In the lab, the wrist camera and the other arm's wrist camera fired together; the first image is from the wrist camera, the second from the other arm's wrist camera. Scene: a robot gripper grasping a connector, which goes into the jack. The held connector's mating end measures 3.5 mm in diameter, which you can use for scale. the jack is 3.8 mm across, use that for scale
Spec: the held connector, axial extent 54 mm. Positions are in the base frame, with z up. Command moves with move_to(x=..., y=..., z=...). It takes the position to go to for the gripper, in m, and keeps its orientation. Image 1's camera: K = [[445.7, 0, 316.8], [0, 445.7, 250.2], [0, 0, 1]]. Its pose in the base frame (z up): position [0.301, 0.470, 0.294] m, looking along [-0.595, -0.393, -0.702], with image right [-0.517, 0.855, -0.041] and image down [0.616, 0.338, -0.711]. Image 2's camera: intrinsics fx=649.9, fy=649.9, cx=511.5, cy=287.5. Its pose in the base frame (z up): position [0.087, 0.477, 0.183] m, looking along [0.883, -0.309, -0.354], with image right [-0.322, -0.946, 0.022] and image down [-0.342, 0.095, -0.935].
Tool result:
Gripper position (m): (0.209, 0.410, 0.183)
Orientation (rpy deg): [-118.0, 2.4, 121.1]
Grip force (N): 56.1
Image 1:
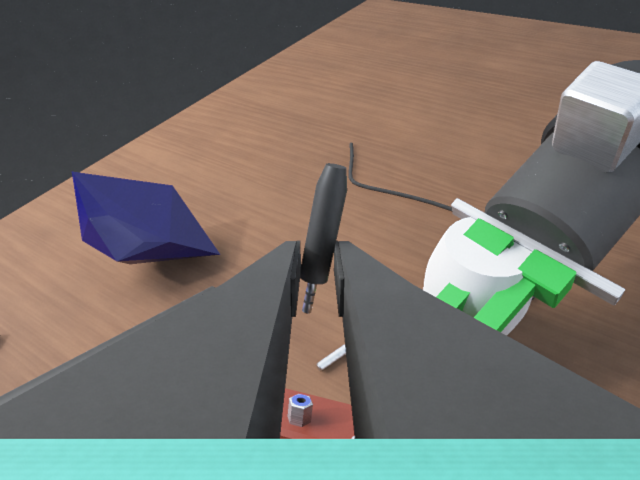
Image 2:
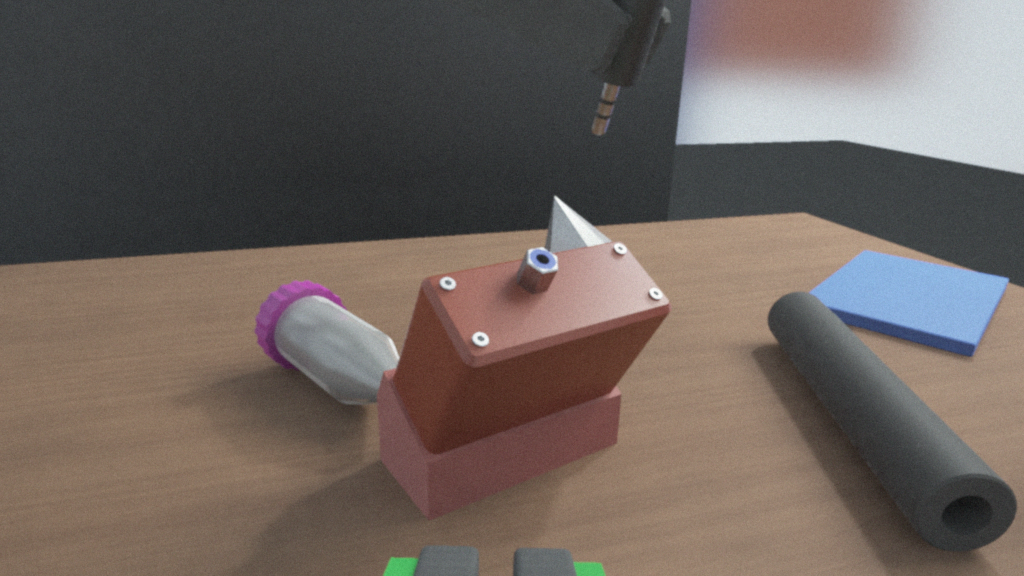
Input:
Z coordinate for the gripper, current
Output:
0.183 m

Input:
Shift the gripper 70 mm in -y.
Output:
move_to(x=0.209, y=0.340, z=0.183)

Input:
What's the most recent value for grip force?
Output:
56.1 N
